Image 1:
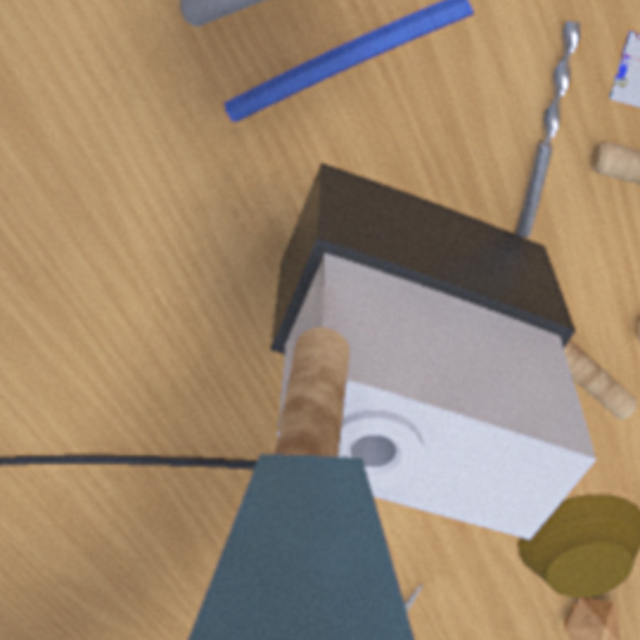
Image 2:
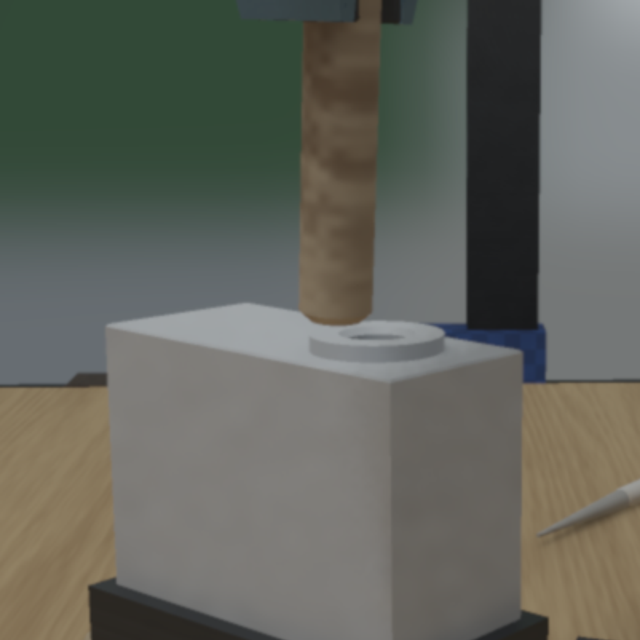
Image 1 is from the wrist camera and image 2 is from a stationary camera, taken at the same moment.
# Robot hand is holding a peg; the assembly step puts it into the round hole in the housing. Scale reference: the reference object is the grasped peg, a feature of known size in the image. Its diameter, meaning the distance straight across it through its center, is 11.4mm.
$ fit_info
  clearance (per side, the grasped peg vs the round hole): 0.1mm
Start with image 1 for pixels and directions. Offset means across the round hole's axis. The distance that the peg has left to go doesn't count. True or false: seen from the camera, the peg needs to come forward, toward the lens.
False
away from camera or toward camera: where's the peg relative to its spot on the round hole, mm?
toward camera, 42 mm
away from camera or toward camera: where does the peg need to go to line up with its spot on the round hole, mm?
away from camera, 42 mm
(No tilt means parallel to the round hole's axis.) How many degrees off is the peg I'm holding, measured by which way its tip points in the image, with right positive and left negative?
3°
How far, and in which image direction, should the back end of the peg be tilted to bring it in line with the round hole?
3° to the right
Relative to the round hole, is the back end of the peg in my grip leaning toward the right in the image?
No
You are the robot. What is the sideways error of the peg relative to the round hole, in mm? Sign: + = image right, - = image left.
-11 mm
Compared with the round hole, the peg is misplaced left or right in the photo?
Left
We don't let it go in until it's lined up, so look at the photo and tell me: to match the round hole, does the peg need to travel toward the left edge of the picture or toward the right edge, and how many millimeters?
Toward the right edge, 11 mm
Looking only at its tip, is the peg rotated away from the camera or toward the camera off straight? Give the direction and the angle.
Away from the camera, 3°
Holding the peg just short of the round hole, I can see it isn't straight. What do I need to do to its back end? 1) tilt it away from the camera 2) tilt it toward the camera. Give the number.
1
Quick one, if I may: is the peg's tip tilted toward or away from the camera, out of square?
Away
